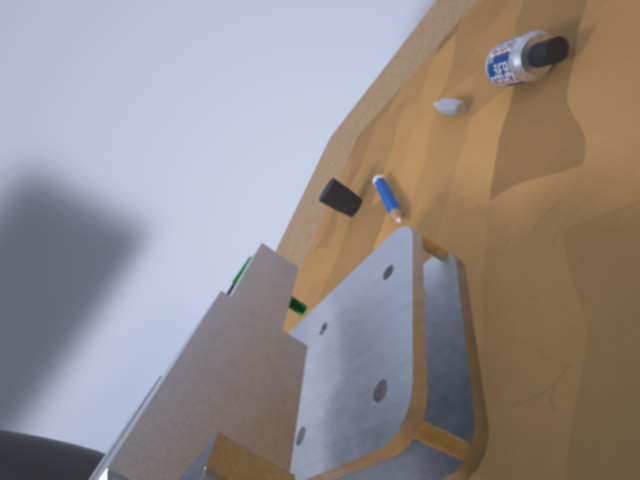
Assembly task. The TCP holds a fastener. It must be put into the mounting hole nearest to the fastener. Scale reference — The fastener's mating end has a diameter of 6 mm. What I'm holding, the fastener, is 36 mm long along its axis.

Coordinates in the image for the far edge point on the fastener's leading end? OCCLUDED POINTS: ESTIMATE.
(303, 310)
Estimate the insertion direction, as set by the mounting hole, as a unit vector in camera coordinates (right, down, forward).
[0.84, 0.49, 0.23]
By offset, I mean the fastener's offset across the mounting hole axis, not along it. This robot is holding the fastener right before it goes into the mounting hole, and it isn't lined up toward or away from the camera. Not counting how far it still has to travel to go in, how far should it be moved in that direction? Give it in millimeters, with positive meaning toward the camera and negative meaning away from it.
+4.2 mm
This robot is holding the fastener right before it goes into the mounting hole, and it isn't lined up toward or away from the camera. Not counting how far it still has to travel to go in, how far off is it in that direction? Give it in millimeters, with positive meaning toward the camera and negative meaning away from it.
-4.2 mm
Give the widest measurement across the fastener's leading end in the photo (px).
12 px
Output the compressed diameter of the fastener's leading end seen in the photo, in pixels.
3 px
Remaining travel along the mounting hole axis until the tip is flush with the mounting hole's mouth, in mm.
10.9 mm
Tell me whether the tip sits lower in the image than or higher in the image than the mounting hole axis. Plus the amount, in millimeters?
Higher, 3.1 mm
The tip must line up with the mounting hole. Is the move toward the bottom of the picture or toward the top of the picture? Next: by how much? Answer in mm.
Down, 3.1 mm
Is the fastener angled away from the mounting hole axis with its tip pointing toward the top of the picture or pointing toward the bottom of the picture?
Down
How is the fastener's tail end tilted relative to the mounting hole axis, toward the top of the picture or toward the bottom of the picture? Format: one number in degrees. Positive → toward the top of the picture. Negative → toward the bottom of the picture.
5
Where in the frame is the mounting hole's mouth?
(323, 328)
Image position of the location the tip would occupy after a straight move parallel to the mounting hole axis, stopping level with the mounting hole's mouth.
(323, 321)
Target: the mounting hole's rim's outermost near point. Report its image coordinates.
(325, 329)
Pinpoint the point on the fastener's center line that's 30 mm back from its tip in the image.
(250, 276)
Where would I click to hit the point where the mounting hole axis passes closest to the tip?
(303, 318)
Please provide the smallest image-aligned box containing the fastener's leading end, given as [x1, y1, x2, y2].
[300, 305, 307, 316]
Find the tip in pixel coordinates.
(304, 311)
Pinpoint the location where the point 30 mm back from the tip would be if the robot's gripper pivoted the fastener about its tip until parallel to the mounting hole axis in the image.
(247, 281)
